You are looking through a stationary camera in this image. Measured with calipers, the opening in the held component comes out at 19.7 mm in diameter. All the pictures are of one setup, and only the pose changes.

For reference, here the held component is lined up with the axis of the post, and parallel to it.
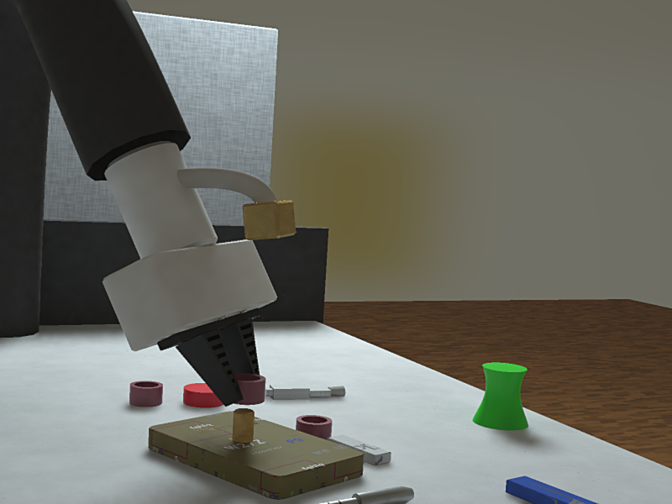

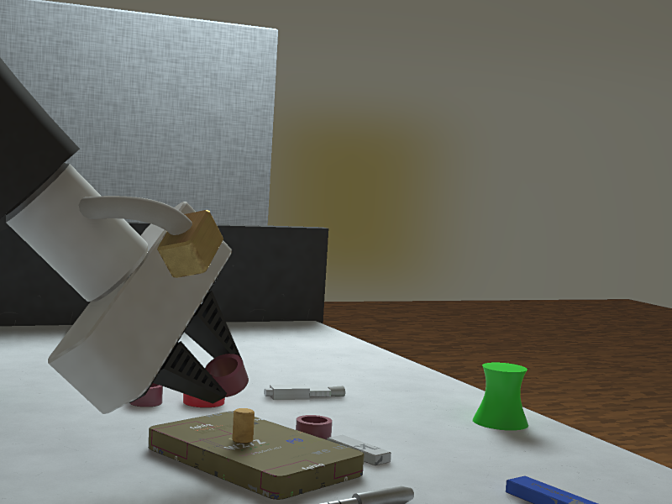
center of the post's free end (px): (244, 410)
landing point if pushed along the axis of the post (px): (228, 407)
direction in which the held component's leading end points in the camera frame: [0.21, 0.82, 0.54]
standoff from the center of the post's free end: 16.1 mm

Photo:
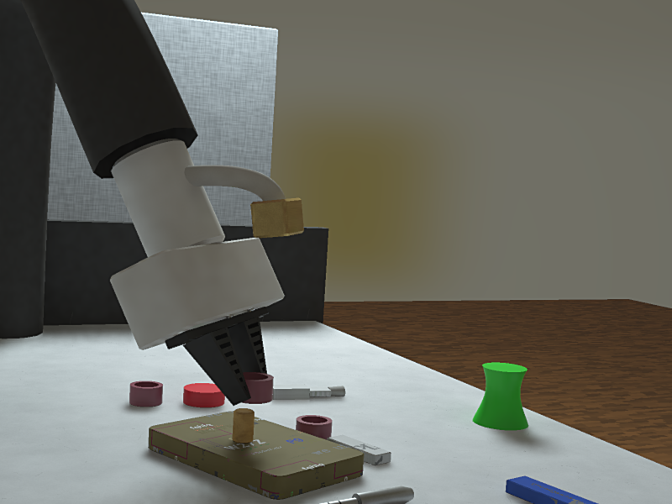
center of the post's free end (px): (244, 410)
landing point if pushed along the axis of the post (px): (251, 412)
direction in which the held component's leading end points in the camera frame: [-0.06, 0.99, 0.09]
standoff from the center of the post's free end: 9.0 mm

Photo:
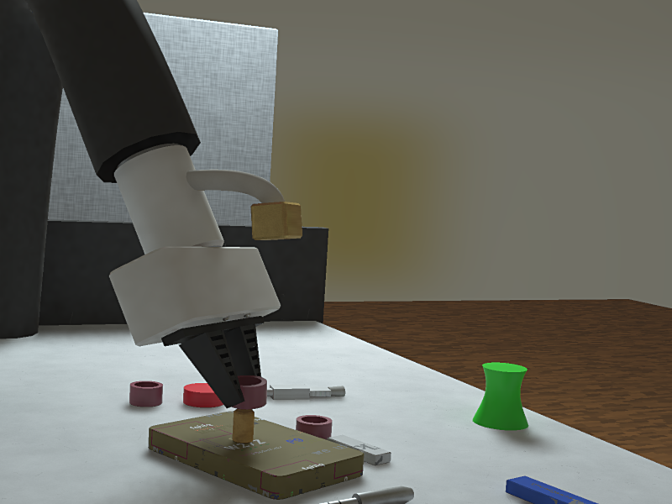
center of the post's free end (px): (244, 410)
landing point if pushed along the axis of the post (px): (246, 411)
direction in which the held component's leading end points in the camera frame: [-0.03, 0.99, 0.17]
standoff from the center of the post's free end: 5.6 mm

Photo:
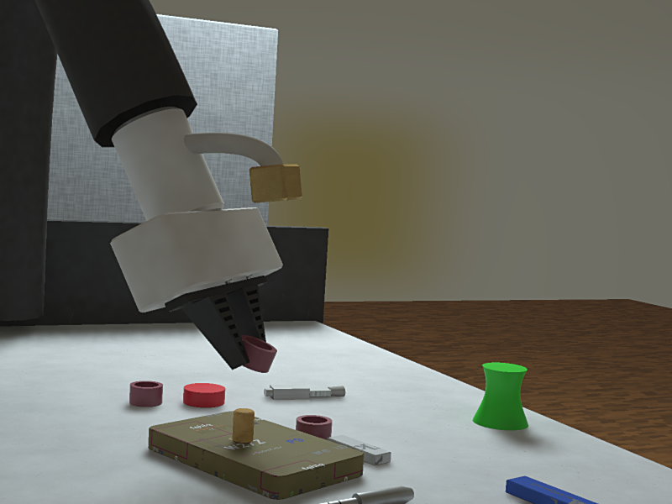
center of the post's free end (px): (244, 410)
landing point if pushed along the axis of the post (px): (247, 408)
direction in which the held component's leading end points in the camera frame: [-0.39, 0.91, 0.11]
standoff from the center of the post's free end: 30.4 mm

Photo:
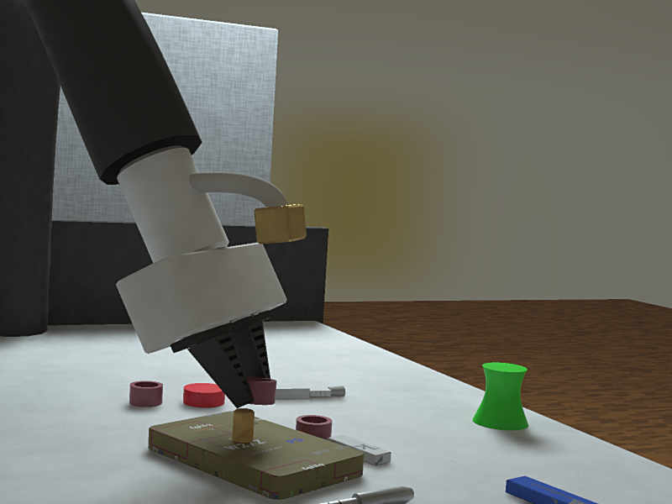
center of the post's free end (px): (244, 410)
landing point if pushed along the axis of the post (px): (254, 408)
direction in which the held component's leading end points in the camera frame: [-0.09, 1.00, -0.02]
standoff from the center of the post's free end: 4.5 mm

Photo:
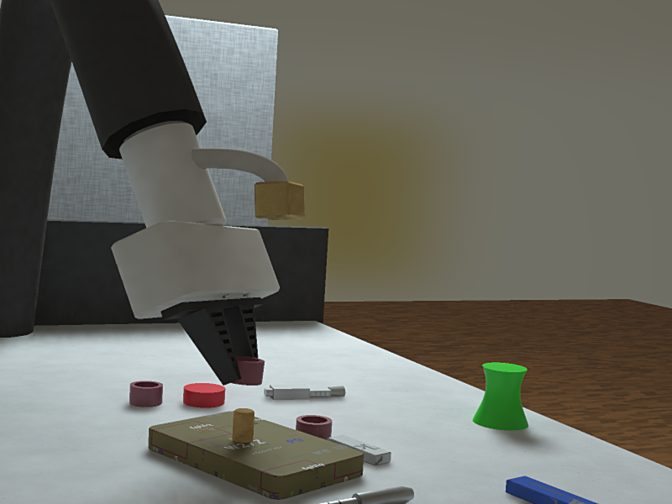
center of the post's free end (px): (244, 410)
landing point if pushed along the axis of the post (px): (240, 409)
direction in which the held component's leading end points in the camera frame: [-0.12, 0.99, 0.02]
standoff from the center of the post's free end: 19.3 mm

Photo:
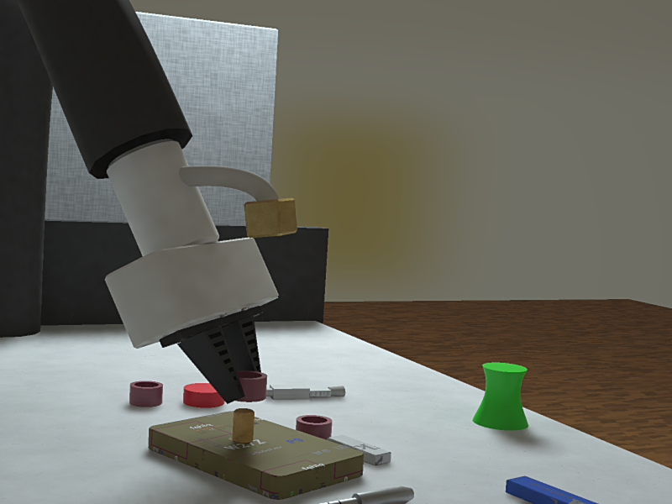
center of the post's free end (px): (244, 410)
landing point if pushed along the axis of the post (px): (245, 409)
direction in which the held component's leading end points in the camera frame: [-0.06, 0.99, 0.09]
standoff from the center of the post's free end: 8.4 mm
